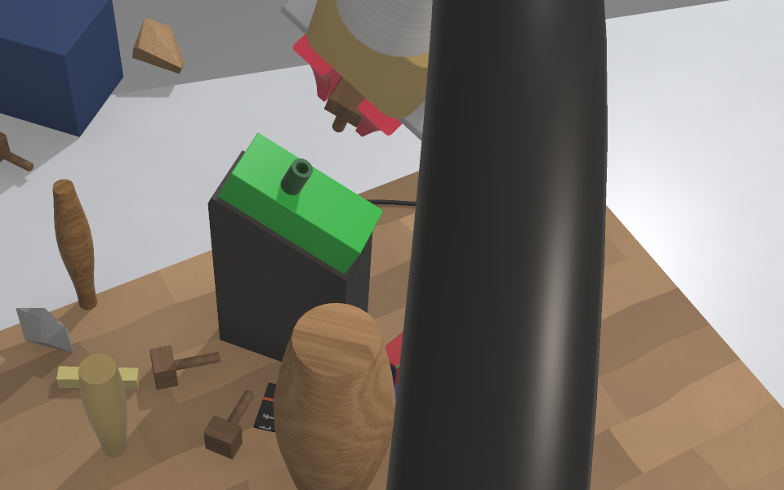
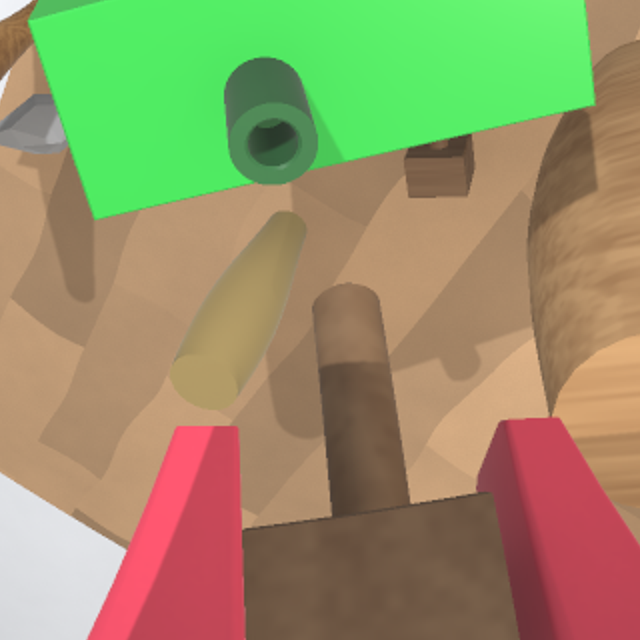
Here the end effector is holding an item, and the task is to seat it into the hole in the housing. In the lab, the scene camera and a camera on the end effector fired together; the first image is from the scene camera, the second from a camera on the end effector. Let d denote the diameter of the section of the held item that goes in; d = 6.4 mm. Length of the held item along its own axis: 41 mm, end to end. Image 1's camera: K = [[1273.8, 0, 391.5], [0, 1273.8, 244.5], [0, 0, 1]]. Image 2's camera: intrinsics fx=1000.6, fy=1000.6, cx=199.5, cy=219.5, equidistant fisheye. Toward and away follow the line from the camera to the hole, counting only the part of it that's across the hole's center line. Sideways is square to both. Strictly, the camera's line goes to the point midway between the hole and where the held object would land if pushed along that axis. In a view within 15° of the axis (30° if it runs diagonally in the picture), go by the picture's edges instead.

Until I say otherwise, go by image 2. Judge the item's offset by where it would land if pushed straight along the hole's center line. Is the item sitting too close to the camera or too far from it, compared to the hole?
Too close

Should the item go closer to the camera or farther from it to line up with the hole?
Farther

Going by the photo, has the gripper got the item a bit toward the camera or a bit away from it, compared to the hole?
A bit toward the camera, 1.4 mm.

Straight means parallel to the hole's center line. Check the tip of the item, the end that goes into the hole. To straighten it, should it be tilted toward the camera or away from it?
Away from it

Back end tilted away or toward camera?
away

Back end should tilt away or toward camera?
toward

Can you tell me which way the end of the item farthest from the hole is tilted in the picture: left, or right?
Left

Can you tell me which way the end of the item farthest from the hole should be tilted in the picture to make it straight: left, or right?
Right

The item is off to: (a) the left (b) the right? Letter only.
b
